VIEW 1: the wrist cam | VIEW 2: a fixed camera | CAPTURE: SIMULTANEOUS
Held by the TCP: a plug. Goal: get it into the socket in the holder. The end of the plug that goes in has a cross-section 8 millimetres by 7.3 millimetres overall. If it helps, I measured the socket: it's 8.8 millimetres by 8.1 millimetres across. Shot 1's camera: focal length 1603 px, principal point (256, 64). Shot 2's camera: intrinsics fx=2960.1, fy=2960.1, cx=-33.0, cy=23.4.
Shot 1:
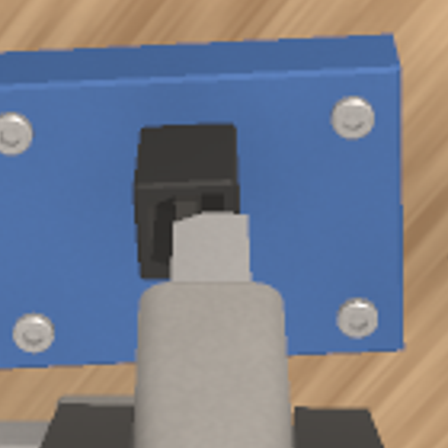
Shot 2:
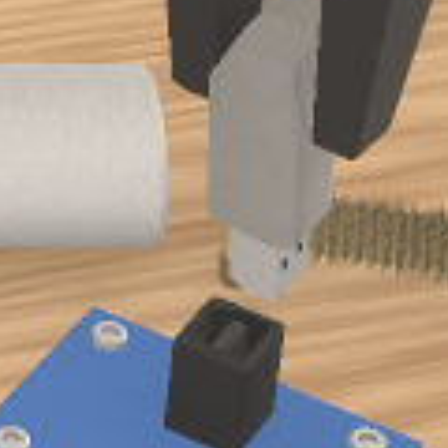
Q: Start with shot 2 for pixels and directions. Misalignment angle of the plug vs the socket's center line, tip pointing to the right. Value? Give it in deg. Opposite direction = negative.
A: 3

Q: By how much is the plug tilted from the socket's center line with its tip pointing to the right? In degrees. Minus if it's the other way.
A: 3

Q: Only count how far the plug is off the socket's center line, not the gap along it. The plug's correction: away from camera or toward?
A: Toward the camera.

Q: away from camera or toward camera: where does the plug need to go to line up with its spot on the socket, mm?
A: toward camera, 1.9 mm

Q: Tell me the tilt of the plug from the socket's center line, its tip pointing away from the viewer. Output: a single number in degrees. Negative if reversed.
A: 10

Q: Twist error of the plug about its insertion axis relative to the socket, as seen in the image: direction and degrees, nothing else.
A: clockwise 4°
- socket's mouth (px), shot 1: (187, 232)
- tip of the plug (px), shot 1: (209, 243)
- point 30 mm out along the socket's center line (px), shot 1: (178, 397)
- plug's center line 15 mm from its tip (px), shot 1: (210, 348)
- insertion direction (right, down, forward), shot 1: [-0.01, -0.38, 0.92]
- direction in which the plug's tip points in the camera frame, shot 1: [-0.03, -0.54, 0.84]
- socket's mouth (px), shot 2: (229, 330)
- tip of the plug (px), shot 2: (265, 274)
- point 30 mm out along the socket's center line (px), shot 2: (253, 138)
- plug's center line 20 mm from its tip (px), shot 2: (270, 162)
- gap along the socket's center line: 8.3 mm
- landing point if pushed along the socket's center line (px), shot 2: (259, 325)
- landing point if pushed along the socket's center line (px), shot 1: (210, 204)

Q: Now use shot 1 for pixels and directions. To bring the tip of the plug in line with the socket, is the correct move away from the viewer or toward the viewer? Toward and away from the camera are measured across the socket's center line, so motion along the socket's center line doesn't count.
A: away

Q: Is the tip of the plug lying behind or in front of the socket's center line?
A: in front
